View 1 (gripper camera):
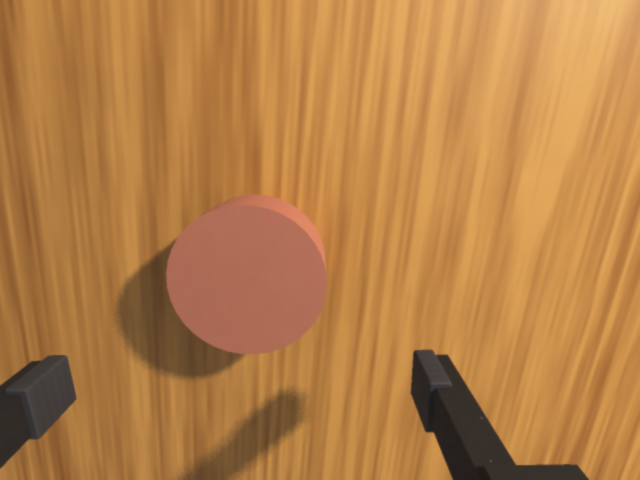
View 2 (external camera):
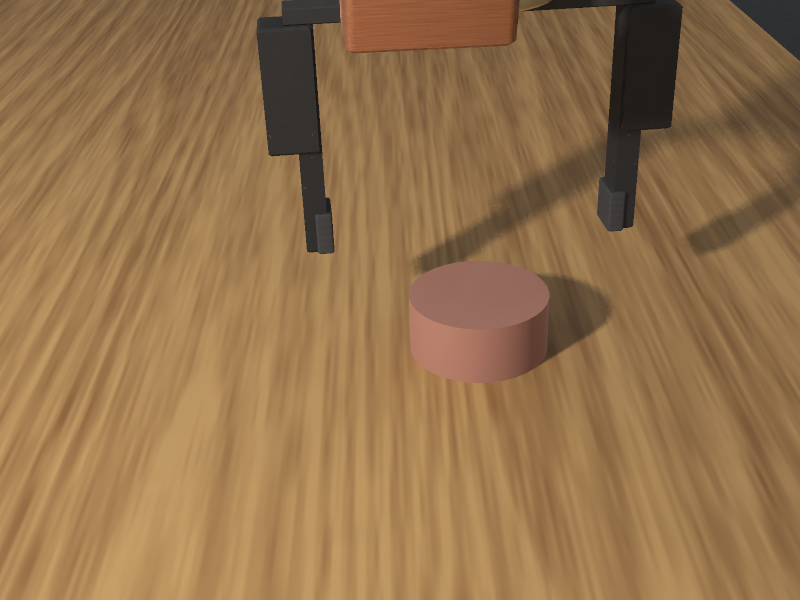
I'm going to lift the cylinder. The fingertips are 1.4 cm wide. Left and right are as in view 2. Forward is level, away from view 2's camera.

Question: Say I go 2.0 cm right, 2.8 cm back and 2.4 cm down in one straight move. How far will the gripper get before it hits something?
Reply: All the way
